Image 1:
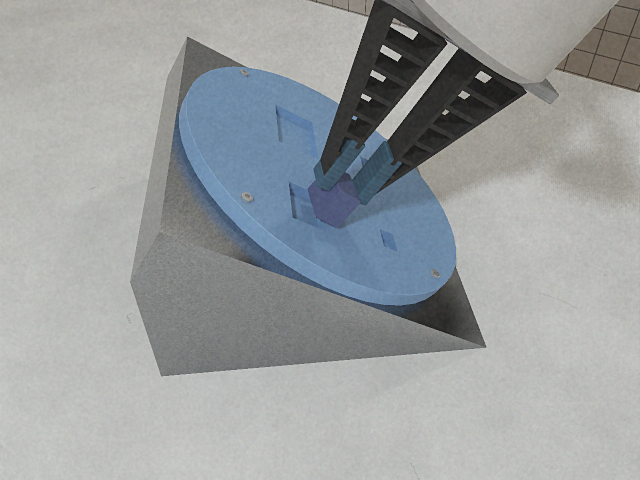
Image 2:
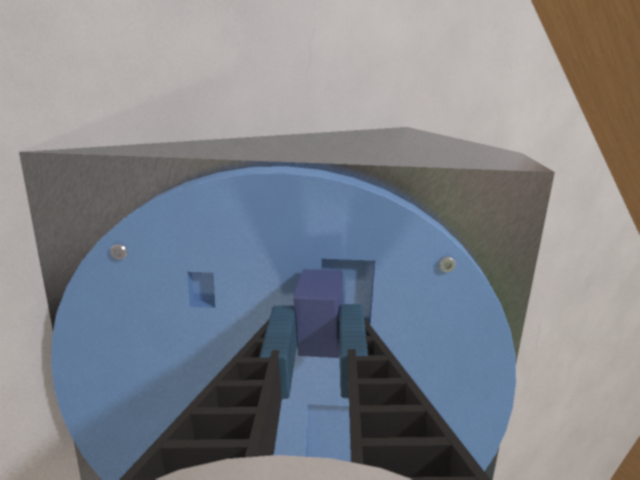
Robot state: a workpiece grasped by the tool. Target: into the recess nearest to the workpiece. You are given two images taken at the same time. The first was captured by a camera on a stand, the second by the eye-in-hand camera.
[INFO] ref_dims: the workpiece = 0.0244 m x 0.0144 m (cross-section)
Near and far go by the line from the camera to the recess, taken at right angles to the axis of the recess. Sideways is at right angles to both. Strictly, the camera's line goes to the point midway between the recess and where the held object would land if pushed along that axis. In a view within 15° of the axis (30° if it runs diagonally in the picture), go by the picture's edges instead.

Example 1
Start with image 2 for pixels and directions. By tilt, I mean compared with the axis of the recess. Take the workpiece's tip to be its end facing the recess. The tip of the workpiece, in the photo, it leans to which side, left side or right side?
right
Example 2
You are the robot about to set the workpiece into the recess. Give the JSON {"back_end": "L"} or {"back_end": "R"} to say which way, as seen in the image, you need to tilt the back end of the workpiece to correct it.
{"back_end": "R"}
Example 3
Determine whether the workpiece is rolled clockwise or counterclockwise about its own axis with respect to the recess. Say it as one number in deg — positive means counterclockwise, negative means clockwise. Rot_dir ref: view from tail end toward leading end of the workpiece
4
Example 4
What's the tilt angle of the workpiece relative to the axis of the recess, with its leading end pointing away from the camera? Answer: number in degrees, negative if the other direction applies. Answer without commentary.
-4
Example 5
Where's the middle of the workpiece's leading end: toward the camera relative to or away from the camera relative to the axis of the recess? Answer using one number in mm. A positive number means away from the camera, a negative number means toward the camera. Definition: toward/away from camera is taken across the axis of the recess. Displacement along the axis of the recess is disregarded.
0.1
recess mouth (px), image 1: (306, 205)
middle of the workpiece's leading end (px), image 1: (321, 208)
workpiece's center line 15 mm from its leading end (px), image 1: (339, 188)
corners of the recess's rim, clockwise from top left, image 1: (288, 181), (319, 194), (325, 231), (292, 217)
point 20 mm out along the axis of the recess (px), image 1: (327, 178)
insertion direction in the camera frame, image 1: [-0.53, 0.65, 0.54]
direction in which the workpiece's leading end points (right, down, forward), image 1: [-0.61, 0.66, 0.43]
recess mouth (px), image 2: (346, 295)
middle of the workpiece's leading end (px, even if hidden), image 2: (324, 297)
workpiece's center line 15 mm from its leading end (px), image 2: (318, 320)
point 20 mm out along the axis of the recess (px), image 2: (347, 323)
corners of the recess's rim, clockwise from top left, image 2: (321, 258), (375, 260), (370, 331), (319, 329)
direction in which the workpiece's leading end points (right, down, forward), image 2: [0.13, -0.42, 0.90]
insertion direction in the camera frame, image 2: [0.02, -0.36, 0.93]
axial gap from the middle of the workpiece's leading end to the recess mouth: 1.6 mm
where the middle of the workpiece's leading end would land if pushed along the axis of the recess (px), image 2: (324, 295)
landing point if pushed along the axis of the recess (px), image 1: (319, 210)
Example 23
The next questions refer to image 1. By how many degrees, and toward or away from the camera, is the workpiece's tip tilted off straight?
7 degrees, toward the camera.
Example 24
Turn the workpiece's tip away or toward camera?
away
